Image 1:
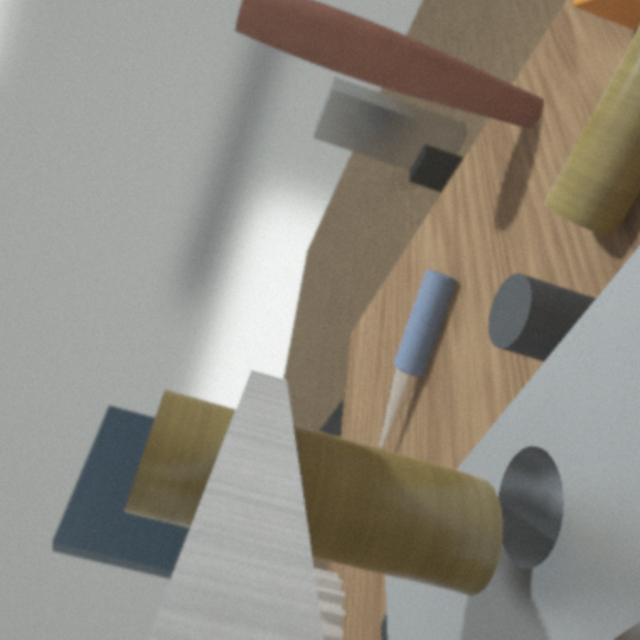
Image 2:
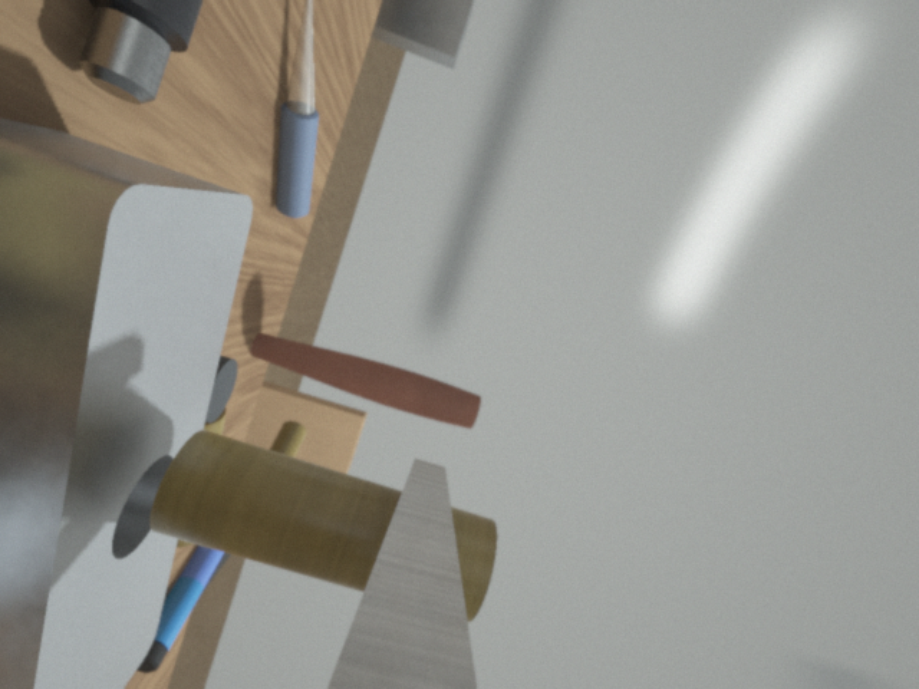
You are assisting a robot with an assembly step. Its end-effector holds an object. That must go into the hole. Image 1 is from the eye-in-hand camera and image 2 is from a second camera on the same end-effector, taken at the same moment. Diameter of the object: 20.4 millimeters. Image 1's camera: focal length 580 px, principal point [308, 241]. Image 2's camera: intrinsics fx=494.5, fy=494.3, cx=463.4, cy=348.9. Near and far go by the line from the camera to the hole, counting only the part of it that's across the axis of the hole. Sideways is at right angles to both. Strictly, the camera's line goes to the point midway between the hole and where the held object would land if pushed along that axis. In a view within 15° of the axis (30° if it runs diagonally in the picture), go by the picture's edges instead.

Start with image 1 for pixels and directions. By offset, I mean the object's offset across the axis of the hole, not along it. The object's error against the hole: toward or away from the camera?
Away

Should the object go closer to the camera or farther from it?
Closer

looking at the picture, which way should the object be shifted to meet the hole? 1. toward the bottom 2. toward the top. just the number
2

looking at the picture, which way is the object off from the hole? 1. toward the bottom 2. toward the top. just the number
1
